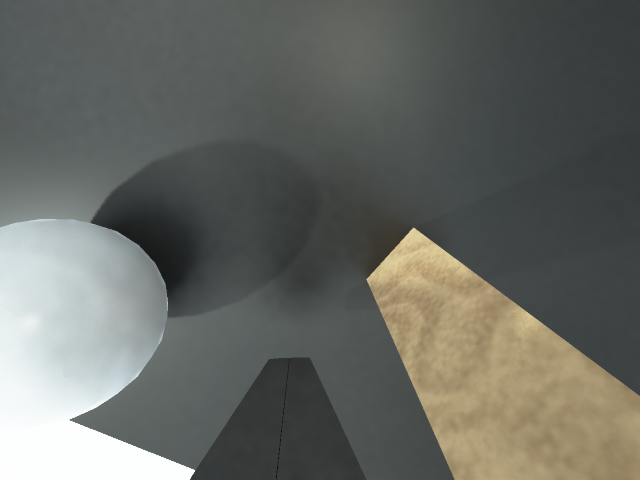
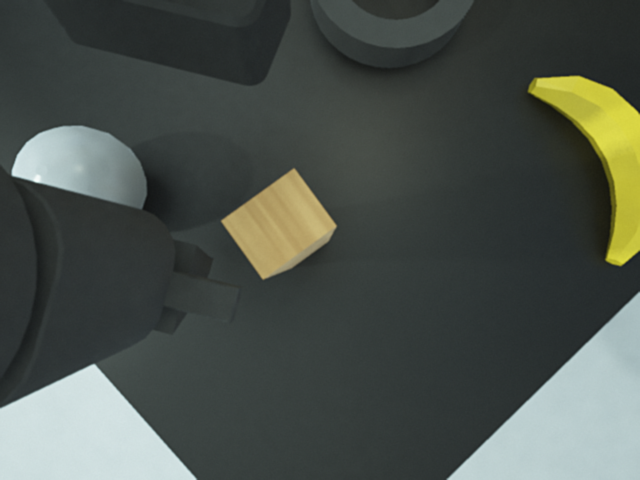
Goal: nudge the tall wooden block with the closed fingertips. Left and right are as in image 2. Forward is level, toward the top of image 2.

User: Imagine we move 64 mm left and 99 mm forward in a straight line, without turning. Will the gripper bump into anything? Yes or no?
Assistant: Yes
